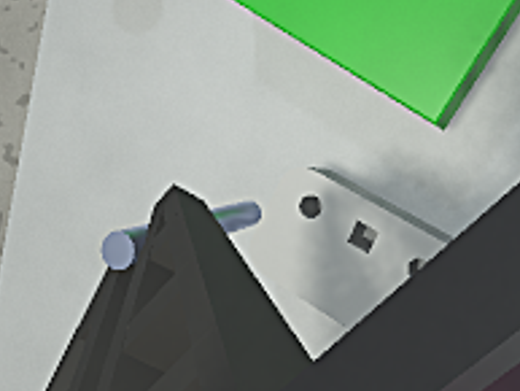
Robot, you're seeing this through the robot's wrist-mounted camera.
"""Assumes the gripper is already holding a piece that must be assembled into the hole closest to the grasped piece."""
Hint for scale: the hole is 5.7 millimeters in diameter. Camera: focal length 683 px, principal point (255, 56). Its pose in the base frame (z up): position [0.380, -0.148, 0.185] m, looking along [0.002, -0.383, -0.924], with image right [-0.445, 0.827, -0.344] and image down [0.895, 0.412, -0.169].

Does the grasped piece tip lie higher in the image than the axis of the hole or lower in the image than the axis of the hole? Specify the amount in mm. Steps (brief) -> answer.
Leading end at (249, 213), hole at (310, 206)
Gap along the axis ≈ 42.0 mm
Pushed straight in, it lands at (309, 205)
Its miss has a component of 0.8 px toward the top of the picture
Scale that way ≈ 4.18 px/mm
Offset = 0.8 / 4.18 = 0.2 mm
Answer: higher, 0.2 mm
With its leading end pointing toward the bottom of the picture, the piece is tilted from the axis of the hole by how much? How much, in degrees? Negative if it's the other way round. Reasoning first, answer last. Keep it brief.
Leading end at (249, 213)
30 mm back along its center line: (175, 234)
If it were straight, that would be at (178, 221)
The difference has a component of 11.9 px toward the bottom of the picture
At about 6.95 px/mm, that's 11.9 / 6.95 = 1.7 mm
Its tail end leans asin(1.7 / 30) = 3° that way, so its leading end points toward the top of the picture
Answer: -3
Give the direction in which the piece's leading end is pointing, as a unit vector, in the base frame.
[-0.06, -0.01, -1.00]
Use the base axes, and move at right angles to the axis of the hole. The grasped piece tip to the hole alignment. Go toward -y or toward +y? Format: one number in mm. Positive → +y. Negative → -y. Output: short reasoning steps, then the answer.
Move toward the bottom of the picture ≈ 0.2 mm, along [0.81, 0.58, 0.00]
Move away from the viewer ≈ -0.1 mm, along [0.58, -0.81, 0.00]
y: 0.2 × 0.58 + -0.1 × -0.81 = 0.2 mm
Answer: +0.2
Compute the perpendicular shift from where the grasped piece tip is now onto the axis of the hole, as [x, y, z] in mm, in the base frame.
[0.1, 0.2, 0.0]
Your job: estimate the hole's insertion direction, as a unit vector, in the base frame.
[0.00, 0.00, -1.00]
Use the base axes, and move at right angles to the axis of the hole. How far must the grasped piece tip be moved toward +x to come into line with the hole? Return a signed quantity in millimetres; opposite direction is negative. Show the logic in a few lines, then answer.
Move toward the bottom of the picture ≈ 0.2 mm, along [0.81, 0.58, 0.00]
Move away from the viewer ≈ -0.1 mm, along [0.58, -0.81, 0.00]
x: 0.2 × 0.81 + -0.1 × 0.58 = 0.1 mm
Answer: +0.1
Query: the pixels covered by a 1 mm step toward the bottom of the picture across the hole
4.2
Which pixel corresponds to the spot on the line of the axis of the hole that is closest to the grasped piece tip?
(250, 214)
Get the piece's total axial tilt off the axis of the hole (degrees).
4°
